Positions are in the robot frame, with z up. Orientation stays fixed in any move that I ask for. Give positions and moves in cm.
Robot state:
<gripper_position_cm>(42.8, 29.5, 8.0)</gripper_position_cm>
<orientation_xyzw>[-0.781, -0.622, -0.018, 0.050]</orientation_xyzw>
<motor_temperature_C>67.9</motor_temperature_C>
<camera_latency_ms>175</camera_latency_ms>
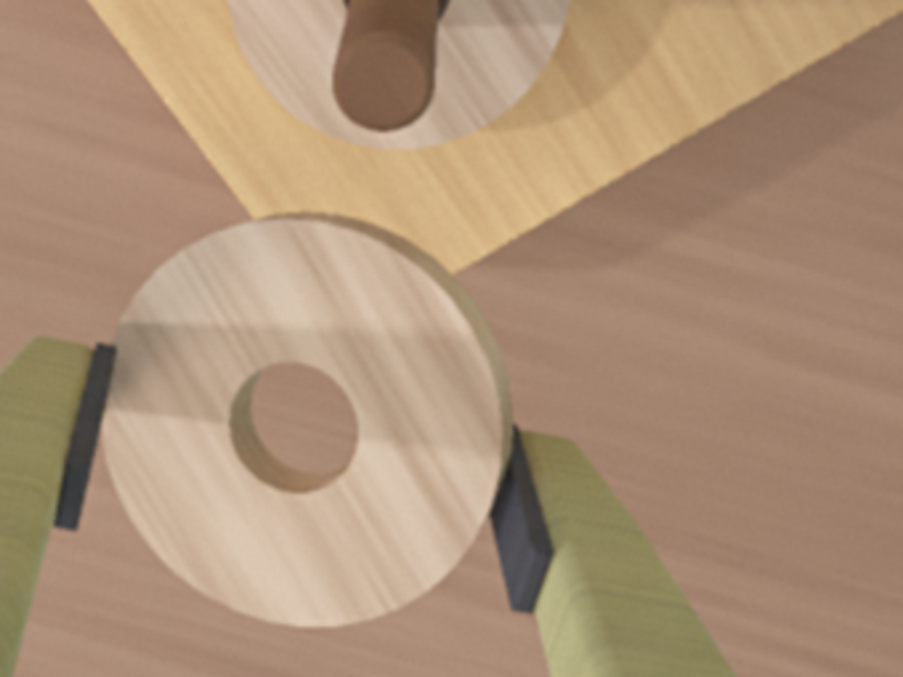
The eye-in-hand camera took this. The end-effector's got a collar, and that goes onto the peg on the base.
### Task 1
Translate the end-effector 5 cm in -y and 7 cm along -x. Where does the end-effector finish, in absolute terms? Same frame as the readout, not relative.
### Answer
(35.8, 24.5, 8.0)
